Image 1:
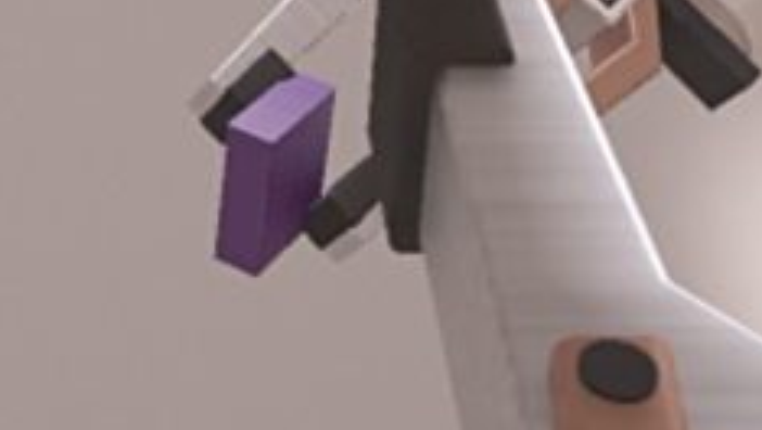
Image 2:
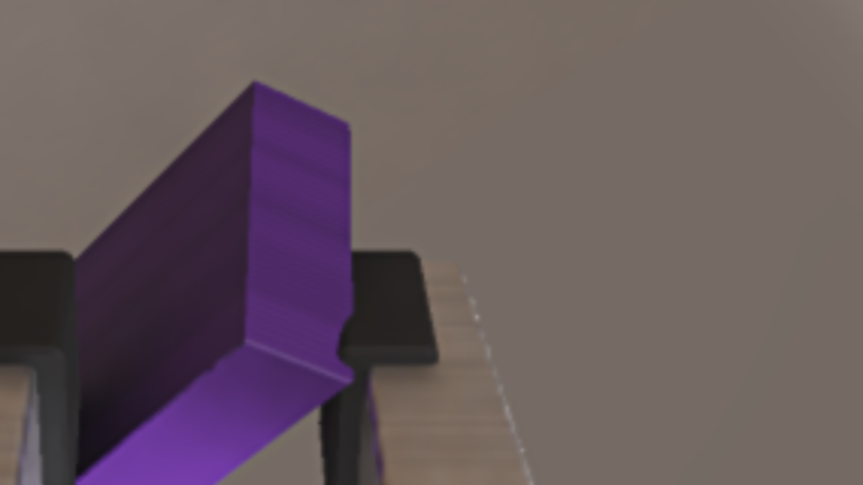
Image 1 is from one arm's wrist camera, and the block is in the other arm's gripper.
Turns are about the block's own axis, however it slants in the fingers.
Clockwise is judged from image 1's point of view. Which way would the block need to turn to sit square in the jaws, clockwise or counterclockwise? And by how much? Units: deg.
32° clockwise
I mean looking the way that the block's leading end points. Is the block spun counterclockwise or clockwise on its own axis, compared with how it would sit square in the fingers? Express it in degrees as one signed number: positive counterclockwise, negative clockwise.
-32
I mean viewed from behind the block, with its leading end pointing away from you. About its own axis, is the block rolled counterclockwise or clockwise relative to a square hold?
Clockwise
